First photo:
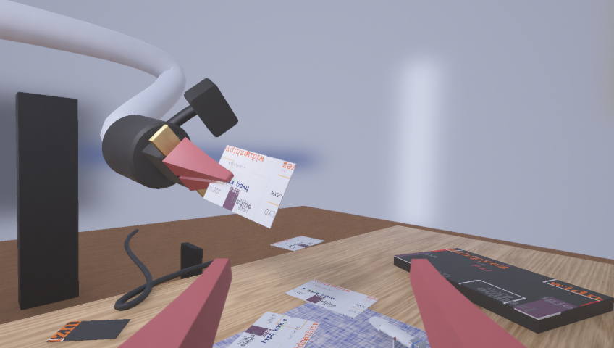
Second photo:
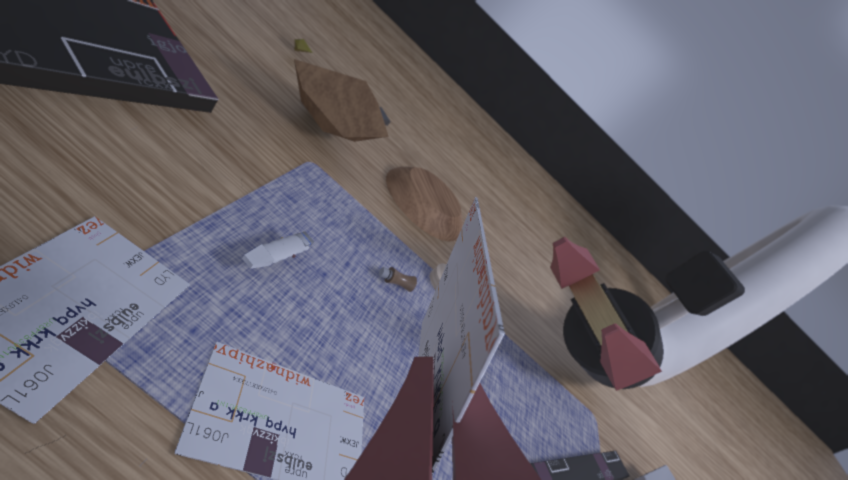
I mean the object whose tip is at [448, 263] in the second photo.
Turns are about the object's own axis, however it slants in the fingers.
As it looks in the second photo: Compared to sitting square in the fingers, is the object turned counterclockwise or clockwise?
Clockwise
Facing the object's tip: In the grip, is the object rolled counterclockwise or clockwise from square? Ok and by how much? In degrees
Counterclockwise, 21°
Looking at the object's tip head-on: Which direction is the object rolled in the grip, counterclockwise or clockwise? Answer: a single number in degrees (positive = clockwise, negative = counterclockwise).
-21
